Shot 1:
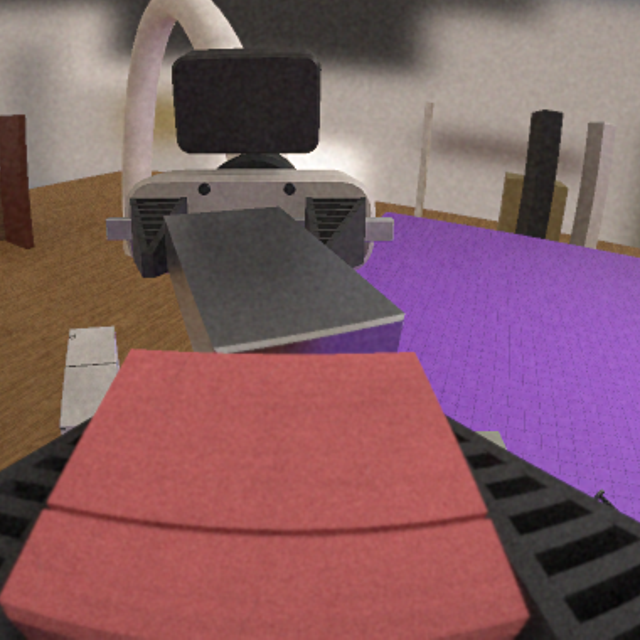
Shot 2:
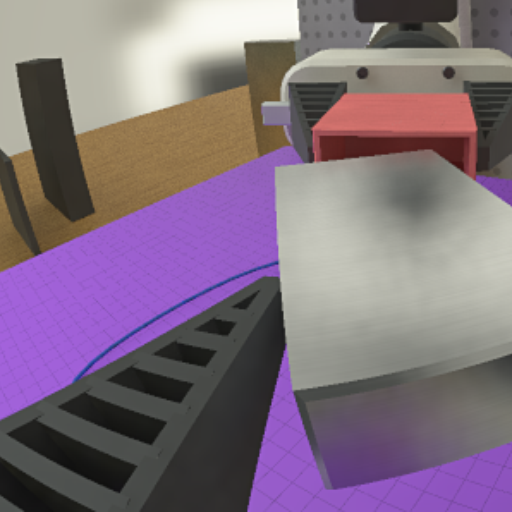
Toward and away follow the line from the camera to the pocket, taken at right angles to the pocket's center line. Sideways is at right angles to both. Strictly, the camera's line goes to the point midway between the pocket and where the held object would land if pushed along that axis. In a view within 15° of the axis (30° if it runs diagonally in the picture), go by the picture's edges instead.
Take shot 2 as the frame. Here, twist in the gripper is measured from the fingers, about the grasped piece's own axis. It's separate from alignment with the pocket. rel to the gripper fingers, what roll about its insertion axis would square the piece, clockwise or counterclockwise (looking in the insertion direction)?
clockwise
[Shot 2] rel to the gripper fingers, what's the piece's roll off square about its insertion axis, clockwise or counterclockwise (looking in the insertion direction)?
counterclockwise
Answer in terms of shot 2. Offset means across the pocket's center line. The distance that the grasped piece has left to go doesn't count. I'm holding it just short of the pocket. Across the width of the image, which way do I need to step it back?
To the right.
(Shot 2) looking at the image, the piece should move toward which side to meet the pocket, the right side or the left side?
the right side
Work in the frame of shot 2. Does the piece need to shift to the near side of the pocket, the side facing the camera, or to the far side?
near
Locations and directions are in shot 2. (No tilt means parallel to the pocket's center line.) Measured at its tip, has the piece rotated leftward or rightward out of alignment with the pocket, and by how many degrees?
Leftward, 18°
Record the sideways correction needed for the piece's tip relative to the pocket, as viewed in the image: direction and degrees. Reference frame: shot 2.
Right, 18°
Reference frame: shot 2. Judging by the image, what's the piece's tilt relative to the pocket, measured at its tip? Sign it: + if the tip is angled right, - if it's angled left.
-18°
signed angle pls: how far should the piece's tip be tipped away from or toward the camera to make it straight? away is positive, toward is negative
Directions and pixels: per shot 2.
-11°
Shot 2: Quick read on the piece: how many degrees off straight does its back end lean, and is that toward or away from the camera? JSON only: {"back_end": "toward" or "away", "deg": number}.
{"back_end": "toward", "deg": 11}
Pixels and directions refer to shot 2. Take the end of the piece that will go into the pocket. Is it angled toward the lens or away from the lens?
Away from the lens
